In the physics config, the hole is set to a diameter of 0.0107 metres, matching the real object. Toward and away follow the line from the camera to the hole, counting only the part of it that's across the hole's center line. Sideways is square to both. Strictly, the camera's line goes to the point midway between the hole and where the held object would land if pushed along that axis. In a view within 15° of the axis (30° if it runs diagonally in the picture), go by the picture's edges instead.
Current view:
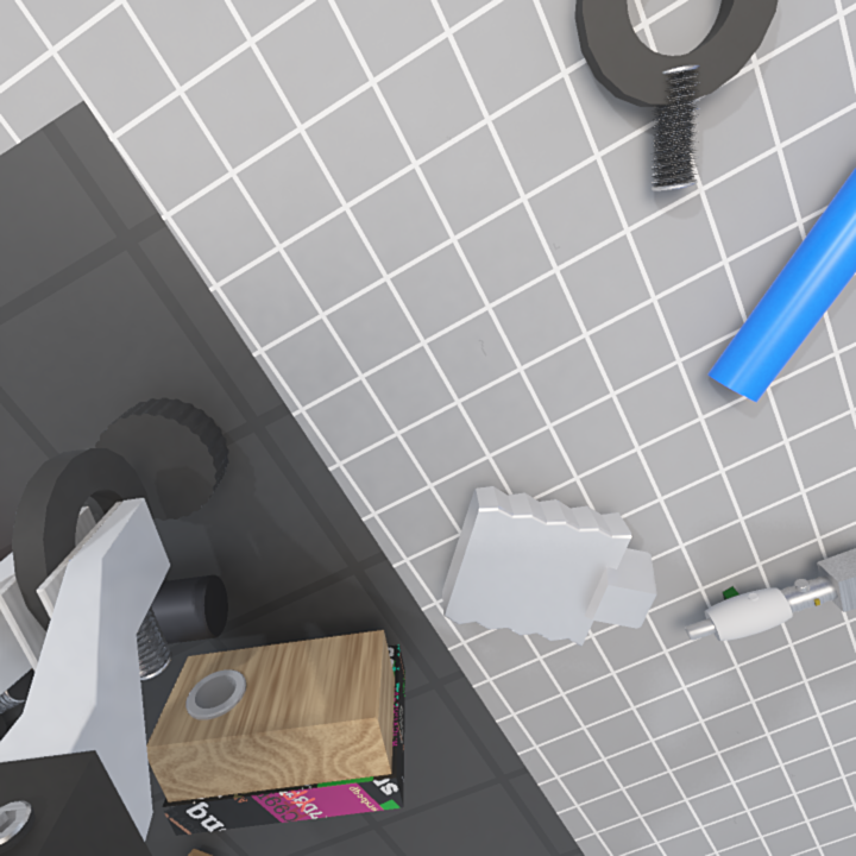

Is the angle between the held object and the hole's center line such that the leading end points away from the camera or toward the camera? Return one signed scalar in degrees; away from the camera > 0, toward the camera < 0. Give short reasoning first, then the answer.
Leading end at (150, 664)
50 mm back along its center line: (68, 484)
If it were straight, that would be at (69, 481)
The difference has a component of 2.9 px toward the camera
At about 1.63 px/mm, that's 2.9 / 1.63 = 1.8 mm
Its rear end leans asin(1.8 / 50) = 2° that way, so its leading end points away from the camera
=> 2
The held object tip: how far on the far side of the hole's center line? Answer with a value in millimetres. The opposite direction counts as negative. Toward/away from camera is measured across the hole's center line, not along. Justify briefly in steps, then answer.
Leading end at (150, 664), hole at (215, 691)
Gap along the axis ≈ 19.2 mm
Pushed straight in, it lands at (176, 721)
Its miss has a component of 6.6 px toward the camera
Scale that way ≈ 2.61 px/mm
Offset = 6.6 / 2.61 = 2.5 mm
=> -2.5
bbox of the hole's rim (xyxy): [194, 675, 236, 708]
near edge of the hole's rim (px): (221, 704)
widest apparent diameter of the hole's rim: 46 px
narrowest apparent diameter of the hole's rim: 27 px
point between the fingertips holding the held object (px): (117, 538)
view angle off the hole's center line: 50 degrees
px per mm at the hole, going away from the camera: 2.5
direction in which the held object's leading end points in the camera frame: [0.13, 0.90, 0.42]
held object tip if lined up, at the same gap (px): (193, 635)
